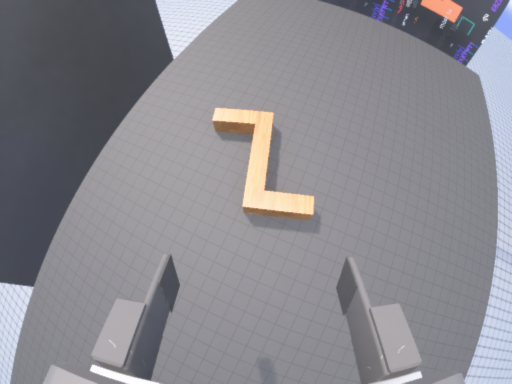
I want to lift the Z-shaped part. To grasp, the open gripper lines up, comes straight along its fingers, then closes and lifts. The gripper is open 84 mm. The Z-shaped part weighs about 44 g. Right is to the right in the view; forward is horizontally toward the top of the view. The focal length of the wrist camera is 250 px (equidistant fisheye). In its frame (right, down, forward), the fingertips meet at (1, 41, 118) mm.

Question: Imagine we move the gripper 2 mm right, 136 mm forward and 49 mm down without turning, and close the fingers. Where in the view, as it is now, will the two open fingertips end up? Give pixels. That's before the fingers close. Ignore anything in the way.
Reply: (212, 113) and (306, 114)

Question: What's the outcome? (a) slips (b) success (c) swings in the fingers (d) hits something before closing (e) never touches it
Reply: e

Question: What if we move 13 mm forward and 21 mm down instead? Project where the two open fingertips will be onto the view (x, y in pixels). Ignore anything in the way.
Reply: (187, 251) and (328, 253)

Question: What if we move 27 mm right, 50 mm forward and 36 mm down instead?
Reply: (236, 200) and (354, 202)

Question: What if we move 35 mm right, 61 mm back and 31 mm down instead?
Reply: (246, 369) and (375, 359)

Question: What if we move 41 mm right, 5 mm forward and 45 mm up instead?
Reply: (256, 252) and (460, 242)

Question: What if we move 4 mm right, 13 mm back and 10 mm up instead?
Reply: (175, 297) and (356, 299)

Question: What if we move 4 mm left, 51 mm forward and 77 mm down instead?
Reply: (204, 214) and (303, 216)

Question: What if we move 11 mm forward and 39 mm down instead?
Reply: (194, 257) and (321, 259)

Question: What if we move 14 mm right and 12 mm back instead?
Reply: (201, 296) and (366, 294)
